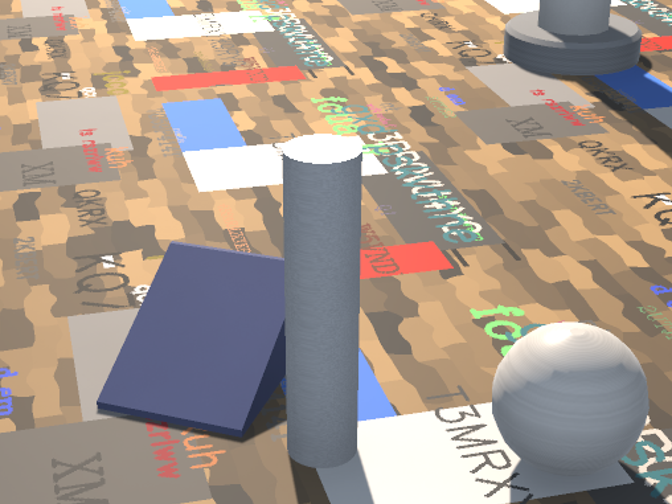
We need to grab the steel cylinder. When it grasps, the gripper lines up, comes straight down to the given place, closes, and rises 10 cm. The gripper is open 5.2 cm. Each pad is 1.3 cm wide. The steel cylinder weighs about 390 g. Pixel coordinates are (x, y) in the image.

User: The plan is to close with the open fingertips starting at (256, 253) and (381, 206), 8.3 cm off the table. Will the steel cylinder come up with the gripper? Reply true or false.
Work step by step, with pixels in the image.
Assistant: Way in: clear.
The fingers overlap it by 2.7 cm from their tips.
Width at the pads: 2.3 cm
Once gripped, the pads press on it head-on.
Weight: about 390 g
Center of mass: (322, 308), 0.1 cm horizontally from the middle of where it's gripped
The pads can hold that.
Answer: true
